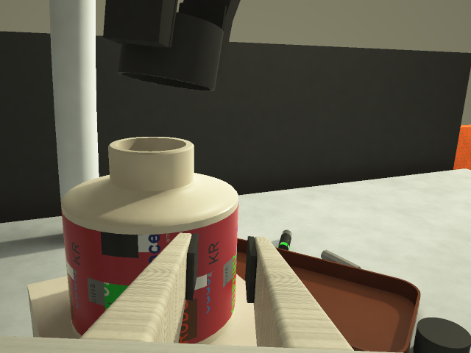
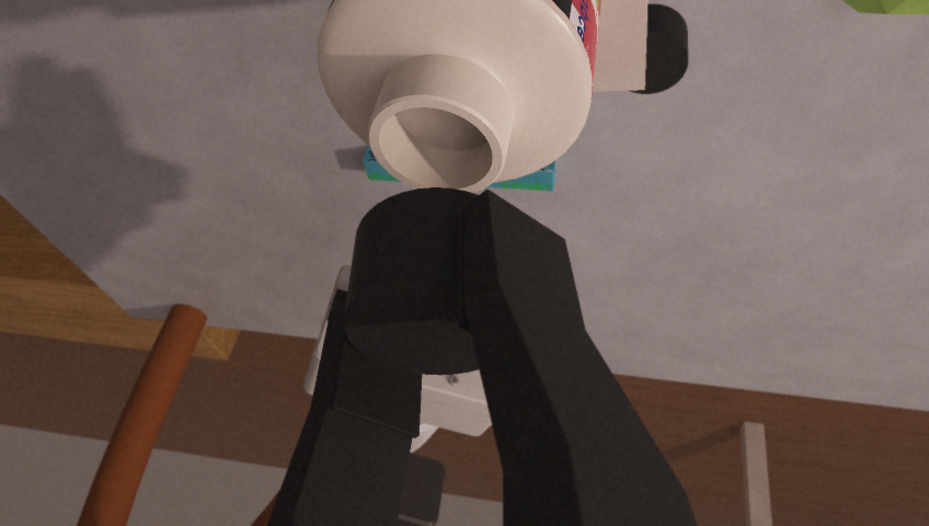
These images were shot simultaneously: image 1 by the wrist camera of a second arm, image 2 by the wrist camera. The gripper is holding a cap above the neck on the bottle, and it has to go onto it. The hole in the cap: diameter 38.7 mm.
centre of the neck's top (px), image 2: (435, 151)
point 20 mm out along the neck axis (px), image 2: (419, 209)
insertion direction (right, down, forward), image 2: [0.17, -0.82, 0.55]
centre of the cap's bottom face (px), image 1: (166, 82)
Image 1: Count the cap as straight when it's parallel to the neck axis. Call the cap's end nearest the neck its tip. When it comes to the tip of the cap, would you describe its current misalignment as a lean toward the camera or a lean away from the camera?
Toward
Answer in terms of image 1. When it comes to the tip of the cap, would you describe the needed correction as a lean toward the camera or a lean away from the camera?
Away
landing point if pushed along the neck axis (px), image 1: (167, 145)
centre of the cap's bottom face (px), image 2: (439, 246)
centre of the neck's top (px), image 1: (151, 143)
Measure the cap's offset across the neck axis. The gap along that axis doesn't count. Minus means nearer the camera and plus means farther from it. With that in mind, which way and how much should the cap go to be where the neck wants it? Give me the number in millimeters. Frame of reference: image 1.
+3.1 mm
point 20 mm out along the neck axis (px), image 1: (150, 98)
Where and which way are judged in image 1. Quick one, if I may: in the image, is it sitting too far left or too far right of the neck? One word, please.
right
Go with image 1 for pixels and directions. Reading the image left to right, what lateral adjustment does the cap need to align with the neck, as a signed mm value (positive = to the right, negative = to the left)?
-7.0 mm
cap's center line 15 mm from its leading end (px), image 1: (171, 46)
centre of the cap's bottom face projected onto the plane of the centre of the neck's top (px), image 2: (459, 165)
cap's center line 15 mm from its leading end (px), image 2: (437, 295)
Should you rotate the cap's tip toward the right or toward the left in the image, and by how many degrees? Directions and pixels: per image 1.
Toward the right, 9°
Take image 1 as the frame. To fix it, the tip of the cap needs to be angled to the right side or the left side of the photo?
It needs to be angled to the right side.
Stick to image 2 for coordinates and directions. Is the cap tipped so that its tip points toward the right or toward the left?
Its tip points toward the left.
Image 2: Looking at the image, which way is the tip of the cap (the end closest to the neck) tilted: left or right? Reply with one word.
left
